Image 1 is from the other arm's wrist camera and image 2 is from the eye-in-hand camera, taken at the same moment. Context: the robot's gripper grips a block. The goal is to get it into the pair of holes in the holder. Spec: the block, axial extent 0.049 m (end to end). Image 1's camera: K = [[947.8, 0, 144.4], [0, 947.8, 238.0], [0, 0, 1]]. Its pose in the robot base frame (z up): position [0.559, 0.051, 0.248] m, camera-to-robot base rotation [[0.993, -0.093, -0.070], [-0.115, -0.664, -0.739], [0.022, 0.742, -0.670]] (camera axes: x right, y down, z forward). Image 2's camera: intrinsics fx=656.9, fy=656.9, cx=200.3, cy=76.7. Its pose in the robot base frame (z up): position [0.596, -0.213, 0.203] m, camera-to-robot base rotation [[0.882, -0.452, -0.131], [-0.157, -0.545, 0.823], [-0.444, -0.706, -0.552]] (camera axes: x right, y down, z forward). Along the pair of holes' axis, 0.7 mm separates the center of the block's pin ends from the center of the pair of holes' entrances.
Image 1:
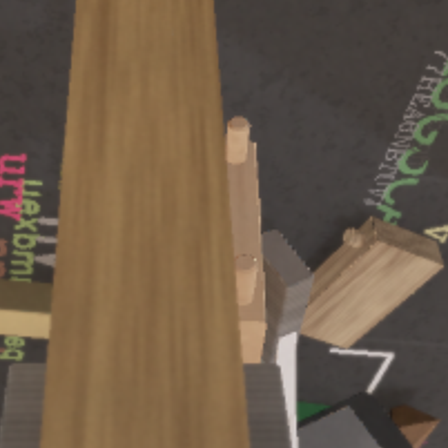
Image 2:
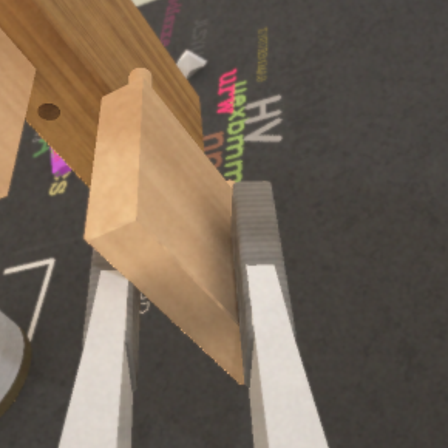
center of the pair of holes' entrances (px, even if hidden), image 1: (124, 189)
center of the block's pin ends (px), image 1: (242, 187)
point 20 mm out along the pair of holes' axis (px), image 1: (125, 252)
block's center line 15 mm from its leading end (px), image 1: (236, 235)
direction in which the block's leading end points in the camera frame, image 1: [0.01, -0.67, -0.74]
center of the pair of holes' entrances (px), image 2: (98, 166)
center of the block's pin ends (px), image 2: (187, 134)
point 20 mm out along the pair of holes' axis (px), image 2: (92, 230)
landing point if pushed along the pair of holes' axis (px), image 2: (187, 132)
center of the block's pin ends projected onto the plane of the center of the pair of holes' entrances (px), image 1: (242, 185)
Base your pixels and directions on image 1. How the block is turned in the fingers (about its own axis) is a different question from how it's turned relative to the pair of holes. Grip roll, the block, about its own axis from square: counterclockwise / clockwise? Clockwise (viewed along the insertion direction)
counterclockwise
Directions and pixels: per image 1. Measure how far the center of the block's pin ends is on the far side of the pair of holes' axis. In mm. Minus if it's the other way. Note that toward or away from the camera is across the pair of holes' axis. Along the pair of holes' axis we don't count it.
3
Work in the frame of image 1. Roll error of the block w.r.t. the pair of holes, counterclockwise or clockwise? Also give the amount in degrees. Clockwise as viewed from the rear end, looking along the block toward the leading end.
counterclockwise, 2.2°
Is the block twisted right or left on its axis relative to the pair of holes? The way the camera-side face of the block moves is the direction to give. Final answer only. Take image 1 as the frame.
left
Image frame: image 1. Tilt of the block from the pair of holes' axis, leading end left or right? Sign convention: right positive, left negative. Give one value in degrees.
0.6
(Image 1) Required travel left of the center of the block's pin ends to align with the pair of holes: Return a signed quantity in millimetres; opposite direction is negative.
24
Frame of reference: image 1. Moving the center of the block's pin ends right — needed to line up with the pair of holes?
no
